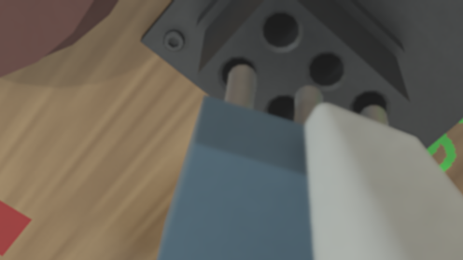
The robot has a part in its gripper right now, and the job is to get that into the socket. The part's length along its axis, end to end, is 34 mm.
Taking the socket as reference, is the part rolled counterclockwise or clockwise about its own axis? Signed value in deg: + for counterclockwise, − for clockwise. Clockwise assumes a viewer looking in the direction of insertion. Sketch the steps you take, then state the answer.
Across its leading end, its midline runs from (224, 104) to (368, 147)
Matched to the socket, that would run from (239, 79) to (350, 169)
So it's rolled about 24° counterclockwise
Answer: 24
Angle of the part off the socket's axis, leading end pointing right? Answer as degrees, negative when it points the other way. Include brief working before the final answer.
Leading end at (297, 126)
30 mm back along its center line: (295, 230)
If it were straight, that would be at (302, 223)
The difference has a component of 7.9 px left
At about 6.72 px/mm, that's 7.9 / 6.72 = 1.2 mm
Its tail end leans asin(1.2 / 30) = 2° that way, so its leading end points right
Answer: 2
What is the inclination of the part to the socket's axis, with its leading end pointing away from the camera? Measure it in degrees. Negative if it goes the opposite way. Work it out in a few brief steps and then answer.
Leading end at (297, 126)
30 mm back along its center line: (295, 230)
If it were straight, that would be at (302, 223)
The difference has a component of 6.6 px away from the camera
At about 5.43 px/mm, that's 6.6 / 5.43 = 1.2 mm
Its tail end leans asin(1.2 / 30) = 2° that way, so its leading end points towards the camera
Answer: -2
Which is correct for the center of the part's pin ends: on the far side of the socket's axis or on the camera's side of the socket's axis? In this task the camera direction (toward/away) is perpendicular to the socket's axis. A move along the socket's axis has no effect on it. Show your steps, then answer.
Leading end at (297, 126), socket at (305, 93)
Gap along the axis ≈ 16.2 mm
Pushed straight in, it lands at (294, 85)
Its miss has a component of 7.9 px towards the camera
Scale that way ≈ 4.68 px/mm
Offset = 7.9 / 4.68 = 1.7 mm
Answer: camera's side
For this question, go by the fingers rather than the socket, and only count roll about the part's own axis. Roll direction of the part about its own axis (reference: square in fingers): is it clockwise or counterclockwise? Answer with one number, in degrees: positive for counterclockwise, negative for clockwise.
9
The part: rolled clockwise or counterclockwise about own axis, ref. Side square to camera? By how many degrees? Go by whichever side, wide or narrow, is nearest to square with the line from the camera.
clockwise, 19 degrees
